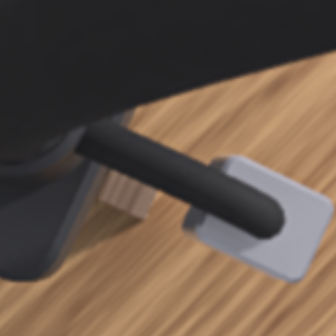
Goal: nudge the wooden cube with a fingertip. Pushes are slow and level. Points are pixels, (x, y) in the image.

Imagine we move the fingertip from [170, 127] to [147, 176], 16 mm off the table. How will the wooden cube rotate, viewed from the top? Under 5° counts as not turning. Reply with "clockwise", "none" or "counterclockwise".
clockwise
